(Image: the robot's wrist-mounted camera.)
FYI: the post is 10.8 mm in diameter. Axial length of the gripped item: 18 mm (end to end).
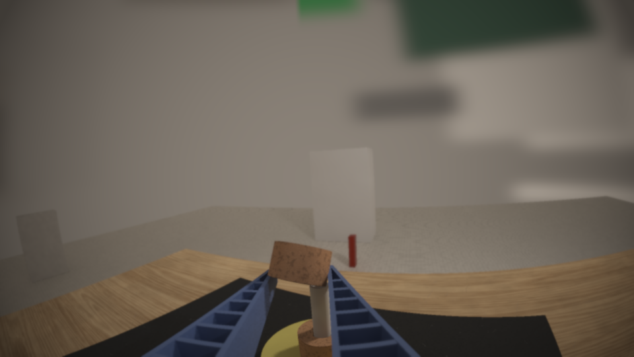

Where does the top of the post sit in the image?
(318, 284)
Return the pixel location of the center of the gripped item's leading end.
(296, 280)
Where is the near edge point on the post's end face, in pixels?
(319, 288)
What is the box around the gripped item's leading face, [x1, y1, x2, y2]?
[267, 274, 326, 286]
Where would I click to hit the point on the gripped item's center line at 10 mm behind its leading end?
(300, 262)
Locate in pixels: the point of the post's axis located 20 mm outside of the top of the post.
(316, 252)
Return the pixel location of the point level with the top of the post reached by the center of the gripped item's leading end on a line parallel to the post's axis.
(298, 294)
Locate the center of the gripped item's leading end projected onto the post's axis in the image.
(317, 271)
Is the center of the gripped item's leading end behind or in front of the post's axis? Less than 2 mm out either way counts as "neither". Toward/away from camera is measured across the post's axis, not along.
In front
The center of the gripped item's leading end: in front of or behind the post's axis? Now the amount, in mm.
10 mm in front
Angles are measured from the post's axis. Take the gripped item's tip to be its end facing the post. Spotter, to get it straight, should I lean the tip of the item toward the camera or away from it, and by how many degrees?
Away from the camera, 23°
